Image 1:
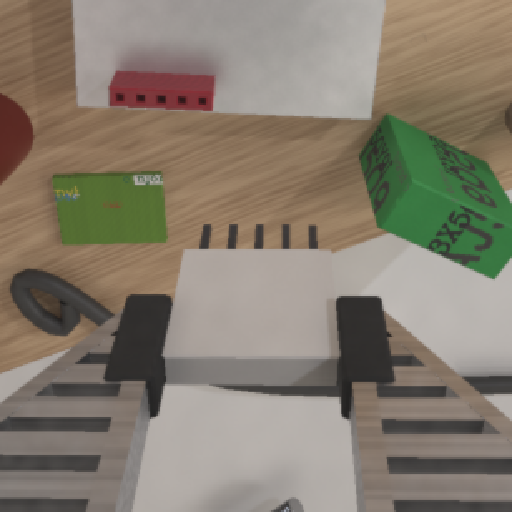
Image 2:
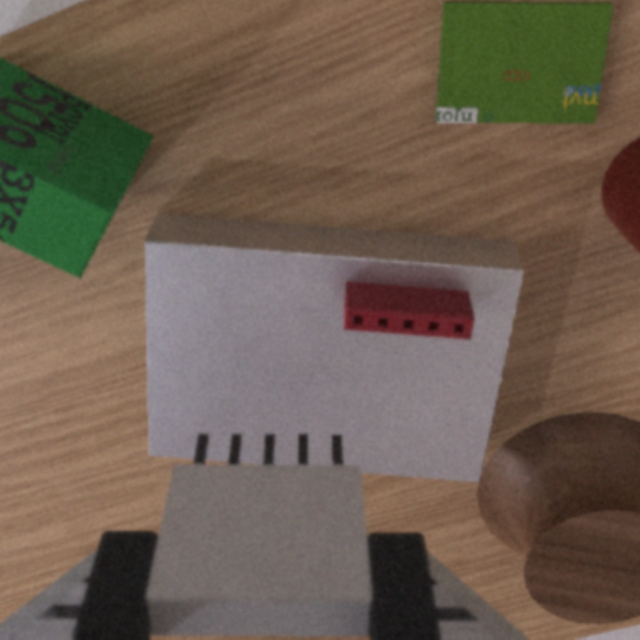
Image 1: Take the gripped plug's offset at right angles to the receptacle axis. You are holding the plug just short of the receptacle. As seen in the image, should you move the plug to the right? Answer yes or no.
No
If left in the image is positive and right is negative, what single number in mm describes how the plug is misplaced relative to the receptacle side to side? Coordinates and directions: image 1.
-25 mm
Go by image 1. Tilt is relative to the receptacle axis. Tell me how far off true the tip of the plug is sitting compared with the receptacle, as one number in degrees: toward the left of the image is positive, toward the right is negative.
-1.8°
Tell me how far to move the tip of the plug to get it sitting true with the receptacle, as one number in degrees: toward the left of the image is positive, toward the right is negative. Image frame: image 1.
1.8°
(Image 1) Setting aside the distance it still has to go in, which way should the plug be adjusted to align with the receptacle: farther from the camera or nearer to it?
Nearer
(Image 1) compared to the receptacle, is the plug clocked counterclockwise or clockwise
counterclockwise
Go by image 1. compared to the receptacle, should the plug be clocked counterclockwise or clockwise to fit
clockwise
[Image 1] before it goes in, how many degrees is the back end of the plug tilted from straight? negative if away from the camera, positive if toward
-3.1°
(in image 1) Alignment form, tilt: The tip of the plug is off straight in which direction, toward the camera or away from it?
The tip is off straight by 3.1° toward the camera.
